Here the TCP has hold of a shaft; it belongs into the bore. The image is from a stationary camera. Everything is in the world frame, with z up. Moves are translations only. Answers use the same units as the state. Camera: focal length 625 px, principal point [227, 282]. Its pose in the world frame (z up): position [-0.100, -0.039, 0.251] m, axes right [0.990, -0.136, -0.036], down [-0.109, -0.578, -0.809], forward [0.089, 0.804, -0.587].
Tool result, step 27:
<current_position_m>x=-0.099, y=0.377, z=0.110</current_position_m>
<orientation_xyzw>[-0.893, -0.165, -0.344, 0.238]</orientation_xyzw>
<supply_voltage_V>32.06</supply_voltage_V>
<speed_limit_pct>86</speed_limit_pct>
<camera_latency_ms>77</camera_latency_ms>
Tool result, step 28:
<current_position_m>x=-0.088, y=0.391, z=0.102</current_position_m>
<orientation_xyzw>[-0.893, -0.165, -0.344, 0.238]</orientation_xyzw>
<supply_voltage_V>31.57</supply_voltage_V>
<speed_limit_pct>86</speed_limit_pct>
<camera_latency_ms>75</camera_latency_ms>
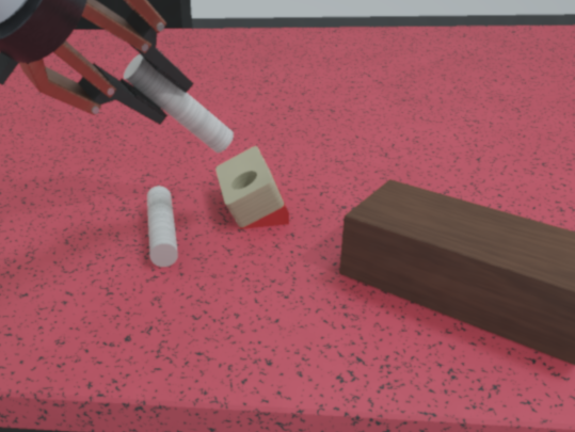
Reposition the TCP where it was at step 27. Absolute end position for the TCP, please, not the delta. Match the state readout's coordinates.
x=-0.099, y=0.377, z=0.110
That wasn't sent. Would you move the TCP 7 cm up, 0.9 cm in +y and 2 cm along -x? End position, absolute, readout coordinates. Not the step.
x=-0.108, y=0.400, z=0.172
